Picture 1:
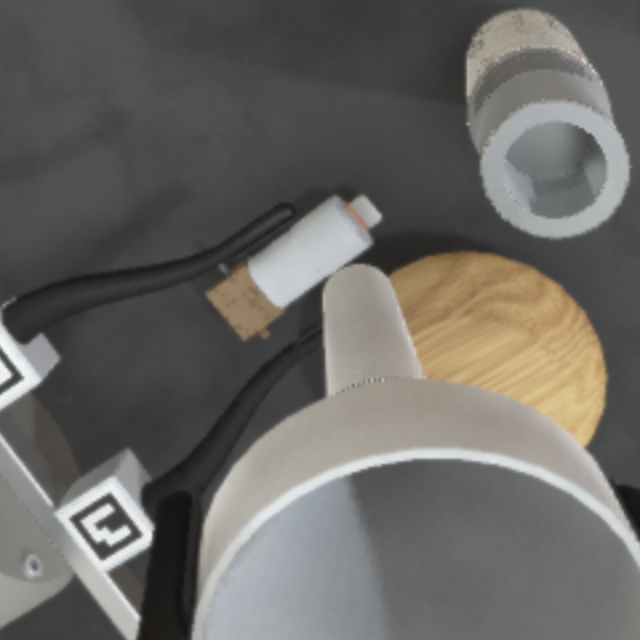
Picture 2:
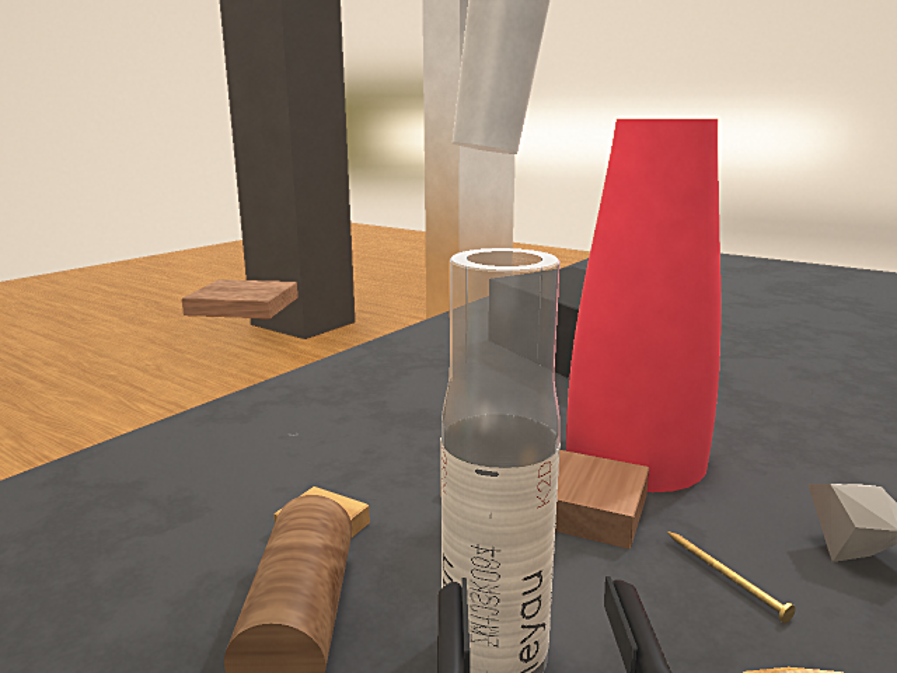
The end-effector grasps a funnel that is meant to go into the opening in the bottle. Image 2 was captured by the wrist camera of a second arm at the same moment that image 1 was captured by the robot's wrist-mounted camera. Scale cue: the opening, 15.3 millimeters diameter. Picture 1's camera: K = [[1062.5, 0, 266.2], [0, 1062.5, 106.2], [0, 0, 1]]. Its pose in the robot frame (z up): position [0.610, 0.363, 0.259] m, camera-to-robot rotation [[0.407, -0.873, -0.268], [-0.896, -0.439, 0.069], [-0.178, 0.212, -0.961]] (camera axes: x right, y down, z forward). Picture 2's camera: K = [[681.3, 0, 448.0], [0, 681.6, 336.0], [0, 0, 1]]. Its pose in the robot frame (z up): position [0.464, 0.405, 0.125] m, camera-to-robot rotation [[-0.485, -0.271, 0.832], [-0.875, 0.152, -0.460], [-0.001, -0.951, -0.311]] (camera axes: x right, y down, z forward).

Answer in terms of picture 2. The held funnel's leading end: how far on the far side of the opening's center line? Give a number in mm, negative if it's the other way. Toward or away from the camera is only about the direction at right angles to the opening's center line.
-30.4
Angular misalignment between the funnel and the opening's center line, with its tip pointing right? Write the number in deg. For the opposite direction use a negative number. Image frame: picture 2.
-9
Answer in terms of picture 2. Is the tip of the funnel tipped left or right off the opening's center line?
left
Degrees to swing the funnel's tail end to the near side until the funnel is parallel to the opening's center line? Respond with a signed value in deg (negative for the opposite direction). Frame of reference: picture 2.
7
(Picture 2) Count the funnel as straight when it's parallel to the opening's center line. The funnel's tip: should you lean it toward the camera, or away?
away
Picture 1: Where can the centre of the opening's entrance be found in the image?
(554, 170)
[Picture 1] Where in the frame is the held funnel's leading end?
(358, 296)
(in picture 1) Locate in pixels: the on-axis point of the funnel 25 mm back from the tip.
(376, 392)
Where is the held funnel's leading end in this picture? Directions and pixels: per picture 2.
(484, 148)
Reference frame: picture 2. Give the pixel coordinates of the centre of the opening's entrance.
(504, 258)
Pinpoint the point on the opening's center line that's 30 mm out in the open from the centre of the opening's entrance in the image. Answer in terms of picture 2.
(508, 99)
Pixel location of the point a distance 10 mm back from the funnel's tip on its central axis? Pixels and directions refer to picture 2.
(496, 78)
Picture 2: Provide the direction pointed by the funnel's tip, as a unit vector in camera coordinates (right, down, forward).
[-0.16, 0.97, 0.20]
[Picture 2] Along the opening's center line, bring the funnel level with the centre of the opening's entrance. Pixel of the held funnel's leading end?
(482, 296)
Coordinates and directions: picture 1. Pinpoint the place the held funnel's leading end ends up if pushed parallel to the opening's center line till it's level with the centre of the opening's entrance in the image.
(371, 242)
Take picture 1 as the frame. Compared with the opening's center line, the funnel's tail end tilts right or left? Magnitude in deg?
right, 10°
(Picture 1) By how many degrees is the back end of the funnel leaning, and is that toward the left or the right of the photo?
10°, toward the right.
